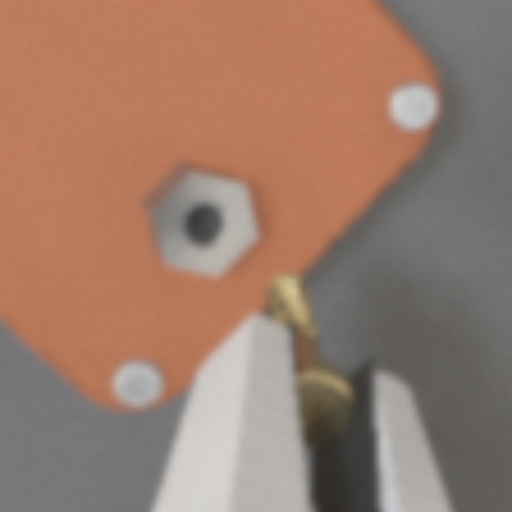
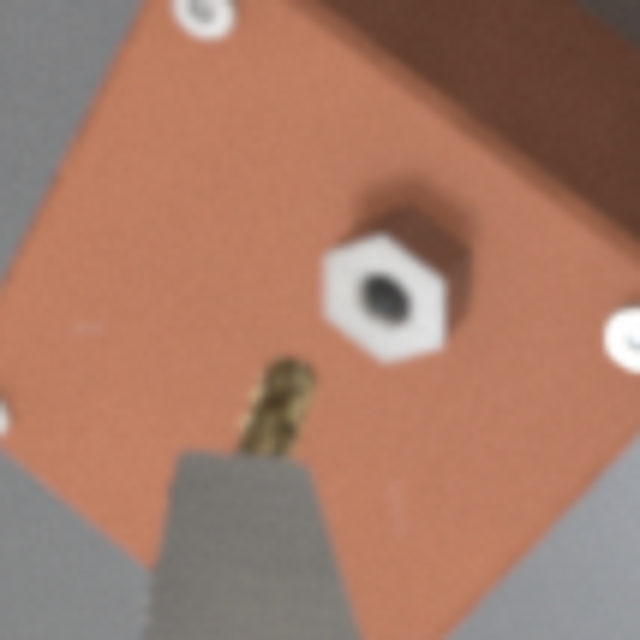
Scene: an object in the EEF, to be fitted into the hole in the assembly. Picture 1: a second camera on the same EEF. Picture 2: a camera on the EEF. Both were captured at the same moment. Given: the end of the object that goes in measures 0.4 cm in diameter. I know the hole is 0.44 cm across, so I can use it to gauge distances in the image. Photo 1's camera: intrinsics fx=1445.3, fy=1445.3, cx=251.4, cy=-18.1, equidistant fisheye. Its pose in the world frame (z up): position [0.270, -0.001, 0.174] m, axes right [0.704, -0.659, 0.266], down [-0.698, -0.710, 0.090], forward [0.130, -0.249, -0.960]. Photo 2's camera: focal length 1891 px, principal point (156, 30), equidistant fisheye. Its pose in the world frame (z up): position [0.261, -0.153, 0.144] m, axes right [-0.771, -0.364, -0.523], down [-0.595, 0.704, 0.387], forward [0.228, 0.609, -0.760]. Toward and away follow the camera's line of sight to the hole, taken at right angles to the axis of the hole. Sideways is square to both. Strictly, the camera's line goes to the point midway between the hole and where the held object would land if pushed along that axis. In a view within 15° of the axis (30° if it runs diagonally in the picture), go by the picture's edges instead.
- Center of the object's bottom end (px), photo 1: (287, 291)
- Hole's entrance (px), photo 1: (205, 225)
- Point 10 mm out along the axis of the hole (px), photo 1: (229, 250)
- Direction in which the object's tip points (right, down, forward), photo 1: [-0.07, -0.28, 0.96]
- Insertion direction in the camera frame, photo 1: [-0.27, -0.09, 0.96]
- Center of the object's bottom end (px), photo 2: (291, 374)
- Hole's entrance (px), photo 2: (383, 300)
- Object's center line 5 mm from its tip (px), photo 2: (274, 422)
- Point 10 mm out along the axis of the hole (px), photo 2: (326, 365)
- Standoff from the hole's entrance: 17.4 mm
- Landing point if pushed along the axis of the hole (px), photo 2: (396, 258)
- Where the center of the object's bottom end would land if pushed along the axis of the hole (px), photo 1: (239, 244)
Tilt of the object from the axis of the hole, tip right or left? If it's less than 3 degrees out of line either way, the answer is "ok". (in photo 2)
Left
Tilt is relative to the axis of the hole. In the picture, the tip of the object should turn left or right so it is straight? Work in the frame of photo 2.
right
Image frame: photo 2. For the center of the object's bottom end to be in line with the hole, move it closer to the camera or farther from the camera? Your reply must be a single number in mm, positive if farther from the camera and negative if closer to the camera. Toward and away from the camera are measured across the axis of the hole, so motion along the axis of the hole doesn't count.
+4.2
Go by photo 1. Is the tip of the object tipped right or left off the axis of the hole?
Right
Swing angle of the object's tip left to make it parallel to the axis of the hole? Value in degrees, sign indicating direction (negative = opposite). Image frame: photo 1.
+11
